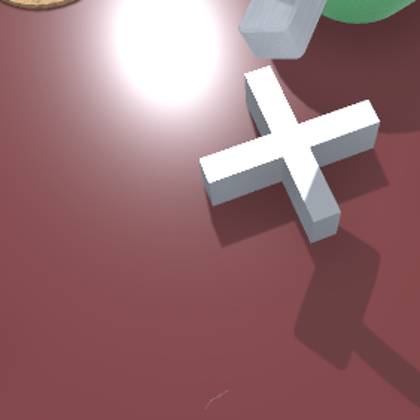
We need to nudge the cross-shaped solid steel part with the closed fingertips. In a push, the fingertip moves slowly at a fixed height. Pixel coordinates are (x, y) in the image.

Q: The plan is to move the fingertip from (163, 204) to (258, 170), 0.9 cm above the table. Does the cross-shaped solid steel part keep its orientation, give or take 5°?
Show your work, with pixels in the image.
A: In the image, it goes mostly right.
The center of mass is at (290, 153). Projected to the push's height, it's at (289, 158).
The push's line passes through the center of mass.
Pushing right, through the center of mass, slides it with almost no turn.
Answer: Yes.
